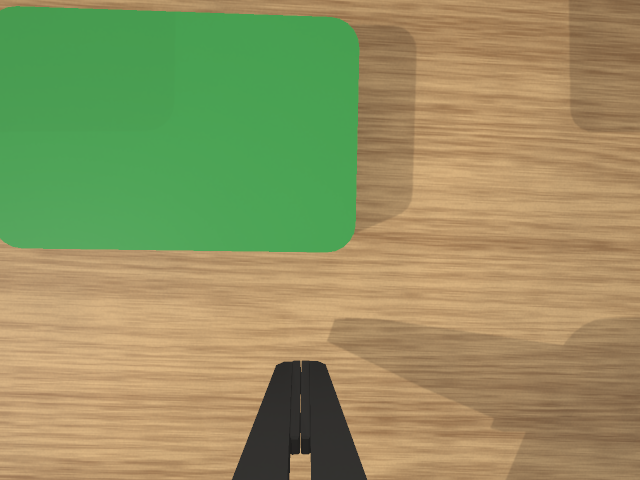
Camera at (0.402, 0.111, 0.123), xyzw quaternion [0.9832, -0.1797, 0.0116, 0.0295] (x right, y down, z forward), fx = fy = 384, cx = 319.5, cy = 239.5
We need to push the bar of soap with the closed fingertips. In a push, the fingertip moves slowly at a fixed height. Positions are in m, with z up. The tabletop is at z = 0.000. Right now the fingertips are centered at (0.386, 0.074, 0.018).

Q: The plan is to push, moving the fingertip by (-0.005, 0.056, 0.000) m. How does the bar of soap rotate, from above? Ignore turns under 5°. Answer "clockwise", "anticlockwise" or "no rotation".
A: no rotation

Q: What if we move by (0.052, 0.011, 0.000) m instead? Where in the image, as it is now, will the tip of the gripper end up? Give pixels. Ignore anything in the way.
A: (461, 262)
